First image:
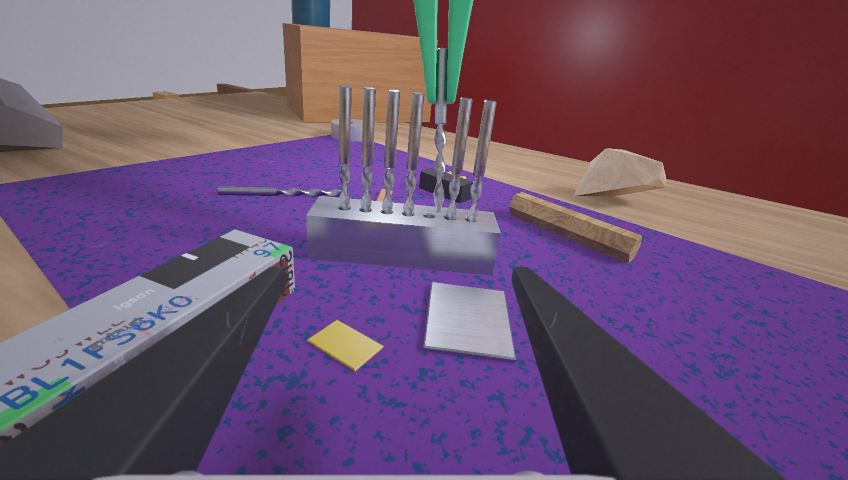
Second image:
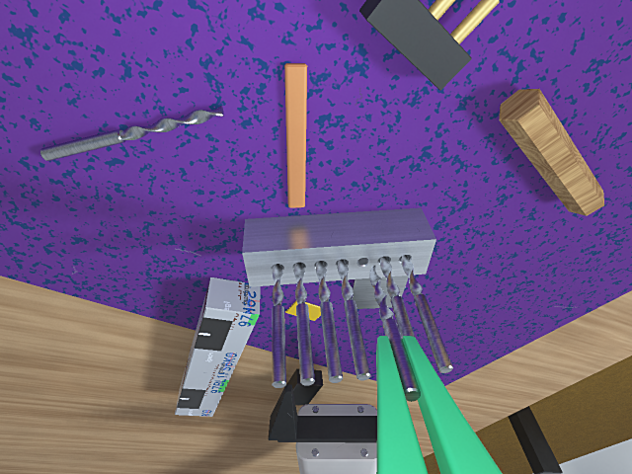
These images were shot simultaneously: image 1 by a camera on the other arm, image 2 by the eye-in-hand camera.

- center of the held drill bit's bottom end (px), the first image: [438, 212]
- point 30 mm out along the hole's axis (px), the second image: [376, 315]
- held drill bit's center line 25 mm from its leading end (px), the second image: [381, 299]
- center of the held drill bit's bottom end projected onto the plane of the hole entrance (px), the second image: [371, 264]

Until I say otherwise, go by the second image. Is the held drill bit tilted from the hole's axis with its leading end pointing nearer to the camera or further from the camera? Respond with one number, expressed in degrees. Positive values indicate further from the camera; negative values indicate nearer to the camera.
21

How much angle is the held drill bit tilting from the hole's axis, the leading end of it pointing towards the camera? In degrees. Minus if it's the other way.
-21
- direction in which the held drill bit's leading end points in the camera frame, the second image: [0.00, -0.38, 0.92]
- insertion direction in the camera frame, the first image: [-0.10, 0.89, 0.45]

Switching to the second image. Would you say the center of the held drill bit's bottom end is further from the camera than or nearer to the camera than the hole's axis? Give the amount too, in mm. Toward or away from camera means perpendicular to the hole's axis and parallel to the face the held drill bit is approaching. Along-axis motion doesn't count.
3 mm further

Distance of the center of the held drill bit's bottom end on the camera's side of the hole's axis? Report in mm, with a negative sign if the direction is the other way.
-3

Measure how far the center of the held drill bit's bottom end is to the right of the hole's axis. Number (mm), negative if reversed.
3
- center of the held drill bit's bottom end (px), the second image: [372, 269]
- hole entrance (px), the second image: [363, 262]
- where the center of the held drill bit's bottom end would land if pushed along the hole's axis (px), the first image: [437, 218]
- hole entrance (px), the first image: [429, 215]
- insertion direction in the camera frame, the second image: [-0.09, -0.67, 0.74]
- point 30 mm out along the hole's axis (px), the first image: [436, 154]
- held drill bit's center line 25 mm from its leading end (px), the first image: [439, 158]
